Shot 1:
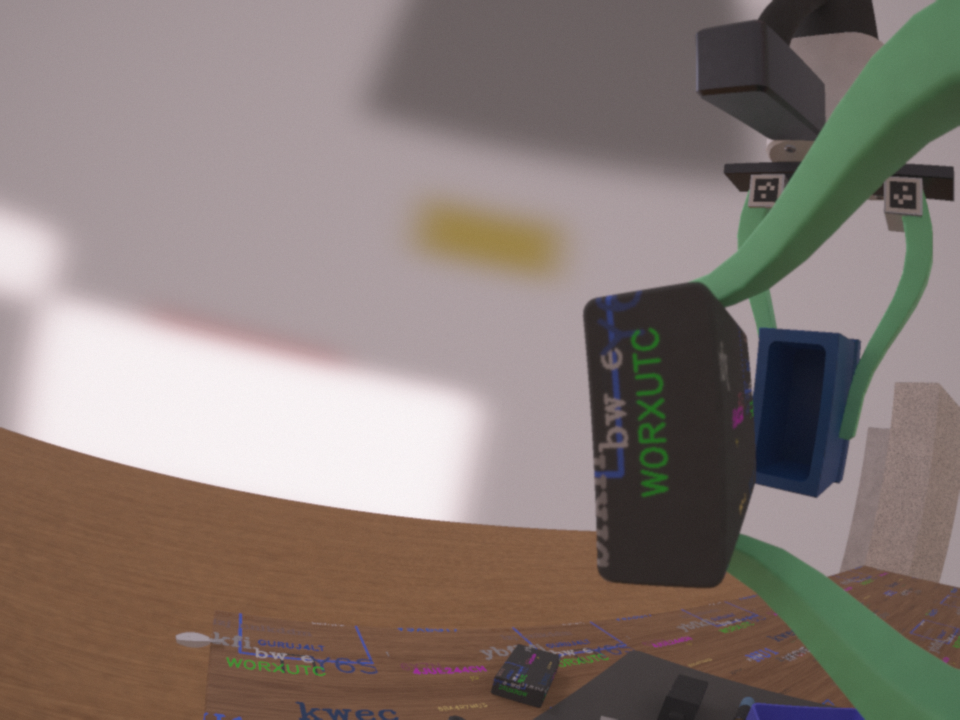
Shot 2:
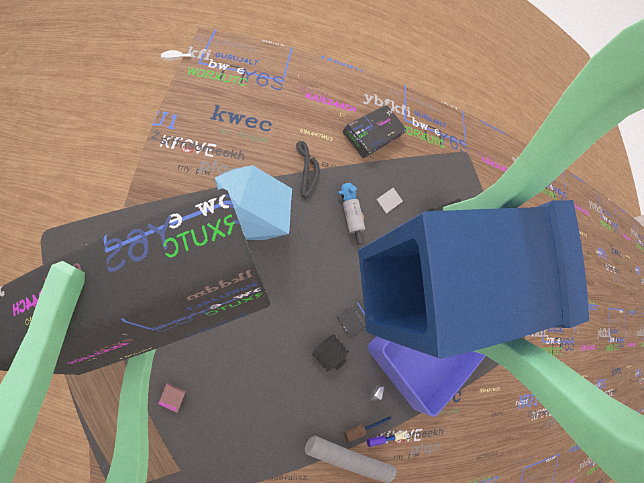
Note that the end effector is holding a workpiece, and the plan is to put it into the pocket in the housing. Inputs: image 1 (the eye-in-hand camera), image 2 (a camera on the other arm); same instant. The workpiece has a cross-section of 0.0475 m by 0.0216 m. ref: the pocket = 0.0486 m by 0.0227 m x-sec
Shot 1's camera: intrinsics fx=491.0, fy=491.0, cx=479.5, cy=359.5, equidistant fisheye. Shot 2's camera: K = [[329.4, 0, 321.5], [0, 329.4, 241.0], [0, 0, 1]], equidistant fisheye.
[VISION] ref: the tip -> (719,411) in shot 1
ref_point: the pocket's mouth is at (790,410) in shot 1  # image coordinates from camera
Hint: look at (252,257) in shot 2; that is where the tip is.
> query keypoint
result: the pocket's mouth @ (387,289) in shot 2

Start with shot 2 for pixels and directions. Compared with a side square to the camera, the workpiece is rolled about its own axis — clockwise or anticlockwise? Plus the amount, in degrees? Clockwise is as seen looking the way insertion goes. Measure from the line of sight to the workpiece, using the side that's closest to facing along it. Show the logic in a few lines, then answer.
Across its tip, its midline runs from (241,227) to (264,289)
Square to the camera, that would run from (240,224) to (265,290)
So it's rolled about 19° anticlockwise
=> anticlockwise, 19°
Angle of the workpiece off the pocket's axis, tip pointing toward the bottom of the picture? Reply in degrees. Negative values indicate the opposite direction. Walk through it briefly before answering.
Tip at (252,257)
50 mm back along its center line: (100,315)
If it were straight, that would be at (94,268)
The difference has a component of 47.8 px toward the bottom of the picture
At about 3.35 px/mm, that's 47.8 / 3.35 = 14.3 mm
Its back end leans asin(14.3 / 50) = 17° that way, so its tip points toward the top of the picture
=> -17
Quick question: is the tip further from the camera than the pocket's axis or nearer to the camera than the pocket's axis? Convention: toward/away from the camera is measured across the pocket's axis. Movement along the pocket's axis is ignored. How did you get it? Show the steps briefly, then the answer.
Shot 2: tip at (252,257), pocket at (387,289)
Shot 1: tip at (719,411), pocket at (790,410)
Let g be the gap along the axis, d the offset away from shot 2's camera, and s the offset downward in shot 2
s ≈ -12.5 mm
In shot 2 it looks 35.8 mm out along the axis: 0.94 g + 0.33 d + 0.02 s = 35.8
In shot 1 it looks -2.8 mm across the axis (down is positive): 0.95 d + 0.32 s = -2.8
Solving: g = 37.9 mm, d = 1.3 mm
=> further
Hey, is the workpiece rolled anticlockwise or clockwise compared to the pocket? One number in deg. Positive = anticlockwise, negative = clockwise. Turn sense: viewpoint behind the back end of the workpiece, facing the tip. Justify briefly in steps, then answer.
Across its tip, its midline runs from (241,227) to (264,289)
Matched to the pocket, that would run from (240,225) to (265,290)
So it's rolled about 12° anticlockwise
=> +12
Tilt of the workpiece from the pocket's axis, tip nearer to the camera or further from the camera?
further
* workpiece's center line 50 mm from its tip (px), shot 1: (690,425)
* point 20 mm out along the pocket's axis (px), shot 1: (774,413)
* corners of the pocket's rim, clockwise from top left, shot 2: (362,260), (417,236), (428,336), (368,322)
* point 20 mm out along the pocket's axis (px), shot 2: (319,296)
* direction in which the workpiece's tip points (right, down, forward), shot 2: [0.91, -0.35, 0.21]
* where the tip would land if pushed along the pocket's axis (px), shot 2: (382,247)
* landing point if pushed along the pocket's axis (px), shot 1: (758,407)
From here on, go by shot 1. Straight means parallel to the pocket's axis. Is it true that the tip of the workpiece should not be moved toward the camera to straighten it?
No
